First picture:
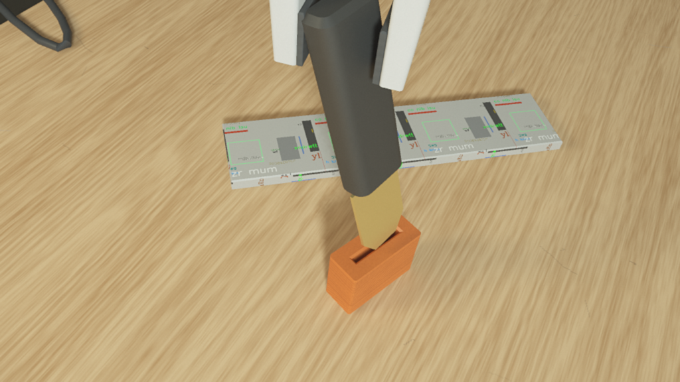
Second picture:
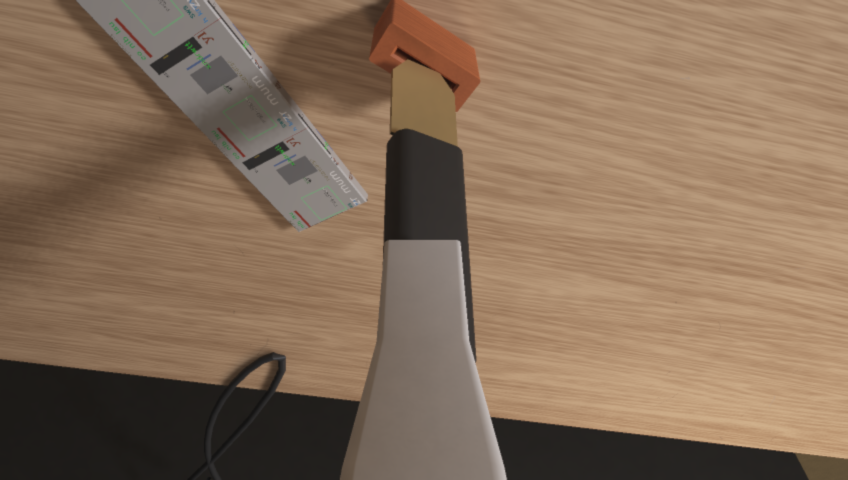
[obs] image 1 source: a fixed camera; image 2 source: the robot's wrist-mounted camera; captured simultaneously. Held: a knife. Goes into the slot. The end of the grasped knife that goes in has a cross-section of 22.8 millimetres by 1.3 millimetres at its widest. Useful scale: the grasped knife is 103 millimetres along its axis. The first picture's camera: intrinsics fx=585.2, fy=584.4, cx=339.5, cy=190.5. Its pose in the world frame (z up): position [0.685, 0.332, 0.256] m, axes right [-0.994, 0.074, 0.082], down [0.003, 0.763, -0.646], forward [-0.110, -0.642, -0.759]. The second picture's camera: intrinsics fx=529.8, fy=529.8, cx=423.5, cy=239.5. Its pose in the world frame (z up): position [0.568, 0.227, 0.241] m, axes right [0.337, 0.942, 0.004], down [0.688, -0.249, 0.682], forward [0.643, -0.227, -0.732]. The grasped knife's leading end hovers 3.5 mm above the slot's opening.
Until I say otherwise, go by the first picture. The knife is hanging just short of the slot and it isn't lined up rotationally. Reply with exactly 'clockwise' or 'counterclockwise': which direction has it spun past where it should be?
counterclockwise

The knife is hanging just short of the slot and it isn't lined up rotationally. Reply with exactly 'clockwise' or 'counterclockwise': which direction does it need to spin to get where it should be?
clockwise

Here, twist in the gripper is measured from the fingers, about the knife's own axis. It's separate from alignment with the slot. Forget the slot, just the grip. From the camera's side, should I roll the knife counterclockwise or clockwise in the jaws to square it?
counterclockwise

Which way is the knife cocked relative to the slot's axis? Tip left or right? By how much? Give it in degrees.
right, 15°

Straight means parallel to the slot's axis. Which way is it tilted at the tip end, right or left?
right

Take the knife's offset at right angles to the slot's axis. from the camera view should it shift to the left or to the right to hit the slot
to the left

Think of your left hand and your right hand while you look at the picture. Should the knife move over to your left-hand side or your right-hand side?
It should move over to the left-hand side.
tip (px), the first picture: (385, 239)
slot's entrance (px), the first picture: (376, 244)
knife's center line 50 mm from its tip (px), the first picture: (366, 144)
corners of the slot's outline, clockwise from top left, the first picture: (352, 257), (395, 227), (400, 231), (356, 261)
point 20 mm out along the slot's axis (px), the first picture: (383, 212)
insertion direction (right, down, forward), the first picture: [-0.08, 0.65, 0.76]
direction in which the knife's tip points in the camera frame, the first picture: [0.18, 0.68, 0.71]
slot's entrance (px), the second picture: (425, 70)
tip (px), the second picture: (423, 67)
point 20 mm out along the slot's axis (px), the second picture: (426, 98)
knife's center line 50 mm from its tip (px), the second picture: (425, 186)
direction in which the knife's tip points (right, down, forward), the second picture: [-0.01, -0.85, 0.53]
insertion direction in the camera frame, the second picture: [0.00, -0.68, 0.73]
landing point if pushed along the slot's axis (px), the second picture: (423, 62)
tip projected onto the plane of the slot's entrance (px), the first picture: (384, 244)

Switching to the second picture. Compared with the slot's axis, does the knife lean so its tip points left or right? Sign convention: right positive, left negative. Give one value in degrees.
0

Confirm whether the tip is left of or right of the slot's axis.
left
